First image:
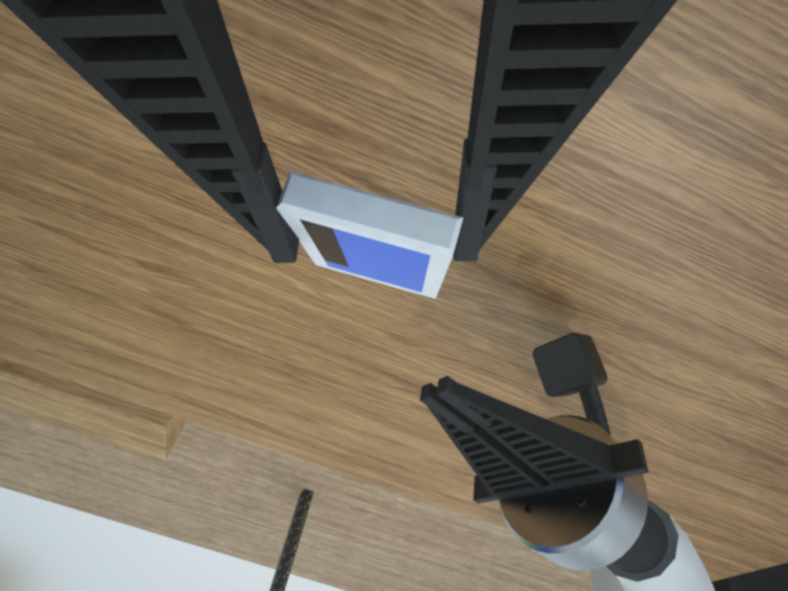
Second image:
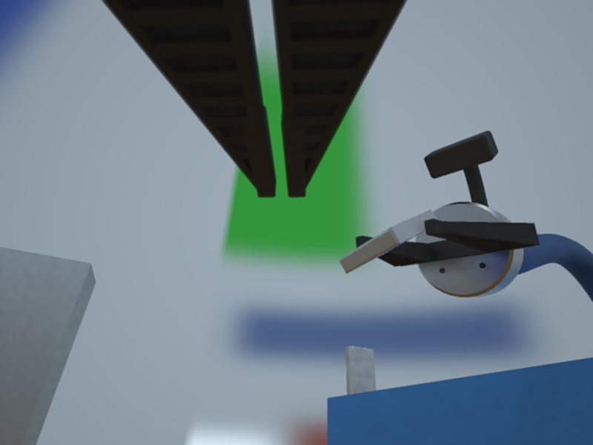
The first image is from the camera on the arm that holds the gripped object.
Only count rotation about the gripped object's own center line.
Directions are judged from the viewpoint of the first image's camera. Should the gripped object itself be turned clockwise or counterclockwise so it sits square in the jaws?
counterclockwise
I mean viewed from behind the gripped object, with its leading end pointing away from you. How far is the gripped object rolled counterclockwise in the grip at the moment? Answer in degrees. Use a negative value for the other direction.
-16
